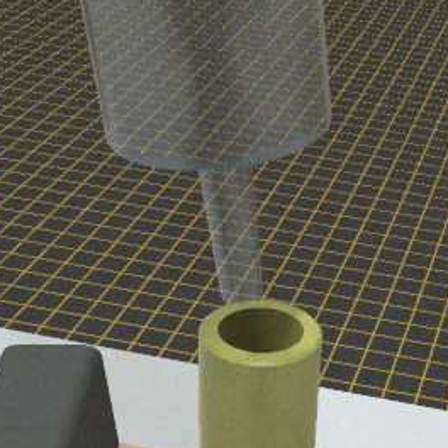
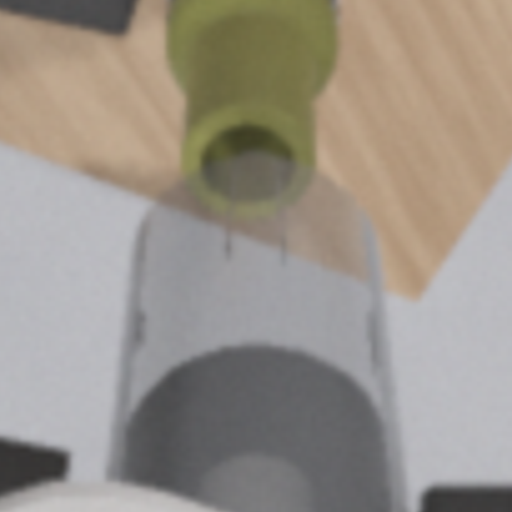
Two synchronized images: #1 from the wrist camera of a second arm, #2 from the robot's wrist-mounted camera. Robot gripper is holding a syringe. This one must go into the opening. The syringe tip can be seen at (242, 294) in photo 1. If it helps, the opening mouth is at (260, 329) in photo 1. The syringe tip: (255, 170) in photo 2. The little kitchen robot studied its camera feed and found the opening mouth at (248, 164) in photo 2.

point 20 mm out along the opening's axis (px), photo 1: (265, 164)
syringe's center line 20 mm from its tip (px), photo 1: (219, 123)
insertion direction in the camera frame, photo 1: [-0.09, 0.83, 0.55]
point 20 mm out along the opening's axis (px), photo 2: (244, 285)
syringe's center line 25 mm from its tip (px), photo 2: (255, 300)
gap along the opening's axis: 4.1 mm
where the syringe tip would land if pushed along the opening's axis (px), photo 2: (256, 147)
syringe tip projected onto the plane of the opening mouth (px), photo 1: (241, 326)
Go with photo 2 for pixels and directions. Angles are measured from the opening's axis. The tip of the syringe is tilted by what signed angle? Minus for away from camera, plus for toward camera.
-7°
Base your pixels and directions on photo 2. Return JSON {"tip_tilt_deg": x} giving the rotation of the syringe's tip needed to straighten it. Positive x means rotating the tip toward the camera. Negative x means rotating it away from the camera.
{"tip_tilt_deg": 7}
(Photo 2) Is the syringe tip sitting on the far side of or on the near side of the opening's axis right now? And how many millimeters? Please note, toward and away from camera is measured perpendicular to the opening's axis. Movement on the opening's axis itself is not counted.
2.1 mm to the near side
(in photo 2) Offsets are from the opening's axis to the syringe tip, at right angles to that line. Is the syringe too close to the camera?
Yes.
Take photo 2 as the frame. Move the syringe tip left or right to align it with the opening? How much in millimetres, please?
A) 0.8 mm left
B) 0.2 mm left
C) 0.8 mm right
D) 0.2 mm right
A
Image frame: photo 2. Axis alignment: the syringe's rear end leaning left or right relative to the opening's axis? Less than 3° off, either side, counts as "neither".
neither
